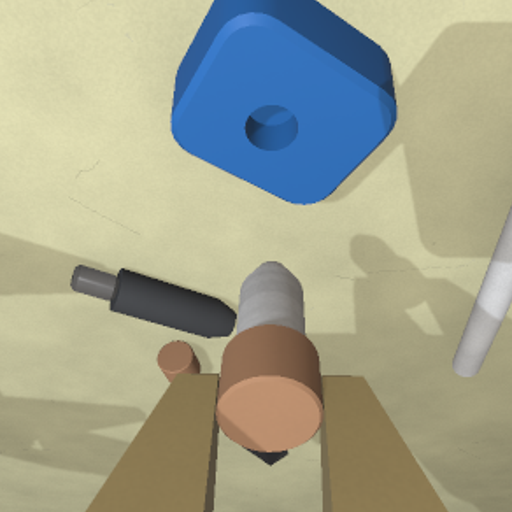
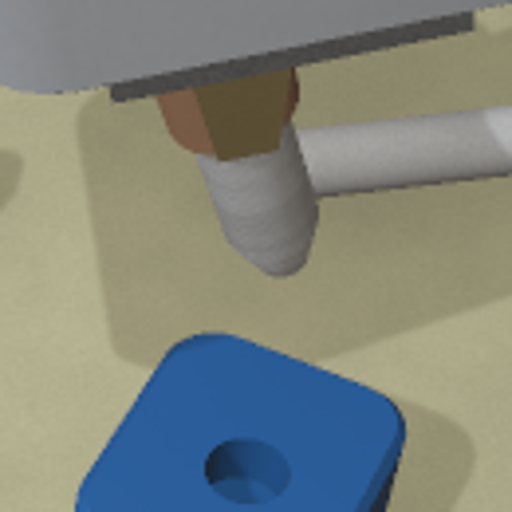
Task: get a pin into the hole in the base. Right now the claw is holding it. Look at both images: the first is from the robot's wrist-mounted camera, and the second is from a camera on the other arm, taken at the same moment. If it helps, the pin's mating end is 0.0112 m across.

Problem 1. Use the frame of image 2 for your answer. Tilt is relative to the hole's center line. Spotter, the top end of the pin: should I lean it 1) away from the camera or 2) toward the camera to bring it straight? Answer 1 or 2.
1
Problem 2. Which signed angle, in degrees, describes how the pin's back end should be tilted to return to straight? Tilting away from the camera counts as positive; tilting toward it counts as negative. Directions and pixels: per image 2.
+7°
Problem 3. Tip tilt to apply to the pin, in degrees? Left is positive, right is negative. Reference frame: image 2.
+19°
